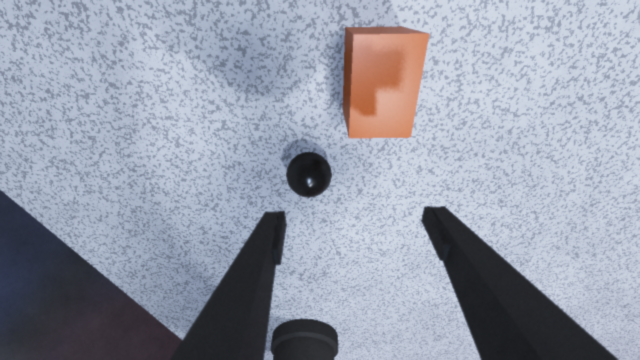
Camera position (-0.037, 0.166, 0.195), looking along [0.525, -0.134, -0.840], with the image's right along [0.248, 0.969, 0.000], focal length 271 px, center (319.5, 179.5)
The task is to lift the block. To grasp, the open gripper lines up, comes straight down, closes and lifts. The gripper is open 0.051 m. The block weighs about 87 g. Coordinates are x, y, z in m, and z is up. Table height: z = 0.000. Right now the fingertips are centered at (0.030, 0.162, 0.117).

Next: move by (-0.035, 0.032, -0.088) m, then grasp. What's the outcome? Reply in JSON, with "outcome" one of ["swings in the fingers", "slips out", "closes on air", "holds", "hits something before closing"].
{"outcome": "holds"}

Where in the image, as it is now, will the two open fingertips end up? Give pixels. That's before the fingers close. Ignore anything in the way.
(336, 58) and (427, 54)

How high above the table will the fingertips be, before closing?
0.029 m
